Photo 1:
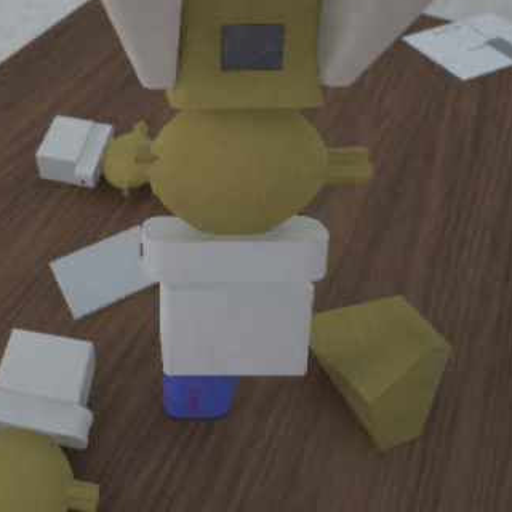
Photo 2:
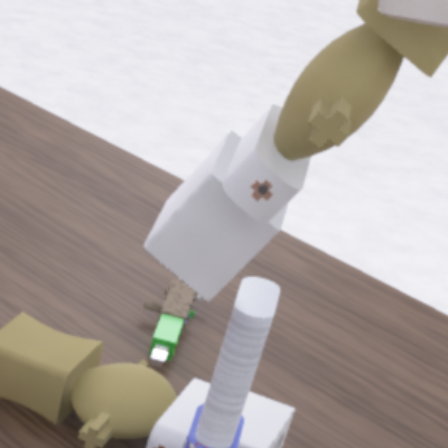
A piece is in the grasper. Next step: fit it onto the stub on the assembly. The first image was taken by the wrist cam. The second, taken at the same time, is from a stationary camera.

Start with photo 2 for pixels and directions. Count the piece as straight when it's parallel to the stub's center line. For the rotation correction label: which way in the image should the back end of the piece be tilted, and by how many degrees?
Left, 27°

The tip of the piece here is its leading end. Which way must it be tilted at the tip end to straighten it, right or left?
right

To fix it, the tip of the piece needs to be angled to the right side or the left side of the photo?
It needs to be angled to the right side.

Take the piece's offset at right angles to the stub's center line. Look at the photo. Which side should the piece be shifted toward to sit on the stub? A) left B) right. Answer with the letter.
B
